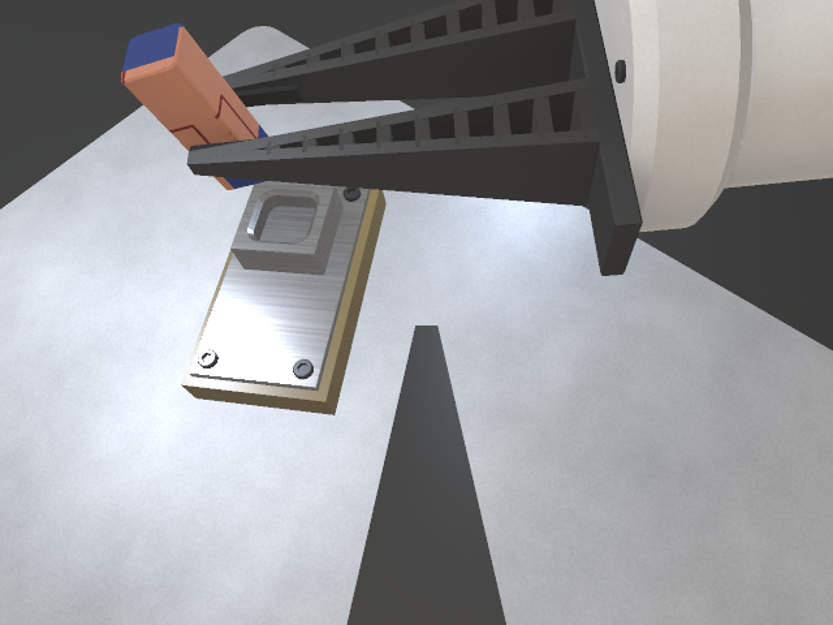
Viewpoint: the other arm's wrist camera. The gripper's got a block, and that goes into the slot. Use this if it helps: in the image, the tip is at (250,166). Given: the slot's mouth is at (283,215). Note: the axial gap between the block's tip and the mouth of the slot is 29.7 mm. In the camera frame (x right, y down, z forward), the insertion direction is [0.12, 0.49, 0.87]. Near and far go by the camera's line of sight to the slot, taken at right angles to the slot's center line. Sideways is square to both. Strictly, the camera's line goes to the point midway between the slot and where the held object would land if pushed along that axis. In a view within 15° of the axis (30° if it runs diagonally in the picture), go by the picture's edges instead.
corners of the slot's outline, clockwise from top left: (264,191), (317,194), (303,240), (248,237)
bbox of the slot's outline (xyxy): [248, 191, 317, 240]
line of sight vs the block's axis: 50 degrees
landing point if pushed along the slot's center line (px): (280,225)
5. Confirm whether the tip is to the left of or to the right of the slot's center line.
left
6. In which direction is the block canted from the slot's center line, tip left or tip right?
right
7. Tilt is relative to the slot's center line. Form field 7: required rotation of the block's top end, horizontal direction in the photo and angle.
Right, 11°
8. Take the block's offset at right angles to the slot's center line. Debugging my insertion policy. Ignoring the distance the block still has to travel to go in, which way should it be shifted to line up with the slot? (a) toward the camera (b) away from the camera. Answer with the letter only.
b
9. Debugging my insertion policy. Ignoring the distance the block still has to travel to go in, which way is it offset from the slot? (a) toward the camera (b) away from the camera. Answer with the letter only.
a
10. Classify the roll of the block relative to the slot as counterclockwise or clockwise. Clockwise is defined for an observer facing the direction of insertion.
counterclockwise
